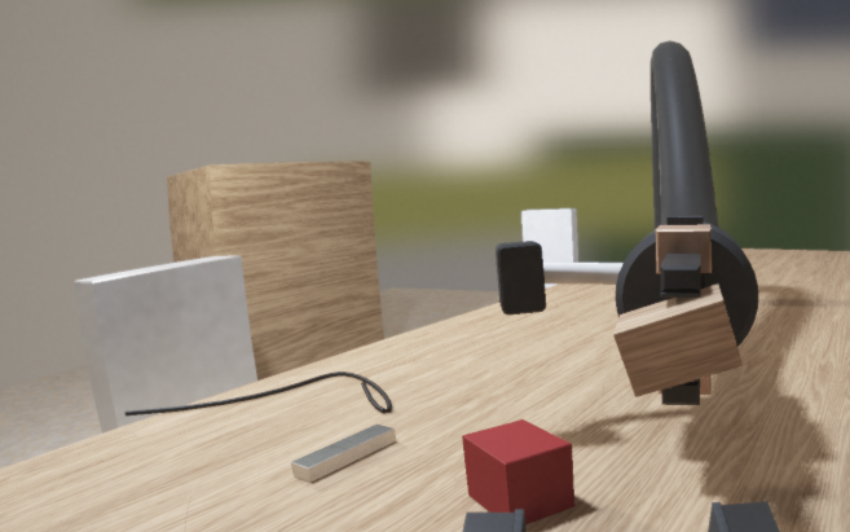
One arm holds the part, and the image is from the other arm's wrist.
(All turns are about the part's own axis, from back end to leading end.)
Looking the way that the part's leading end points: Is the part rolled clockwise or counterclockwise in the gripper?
clockwise

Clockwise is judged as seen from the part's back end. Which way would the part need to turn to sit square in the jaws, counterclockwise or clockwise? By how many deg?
17° counterclockwise

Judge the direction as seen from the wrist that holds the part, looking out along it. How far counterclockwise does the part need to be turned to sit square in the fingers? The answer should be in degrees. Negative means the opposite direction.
+17

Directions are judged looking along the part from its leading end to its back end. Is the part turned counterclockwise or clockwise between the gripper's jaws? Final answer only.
counterclockwise
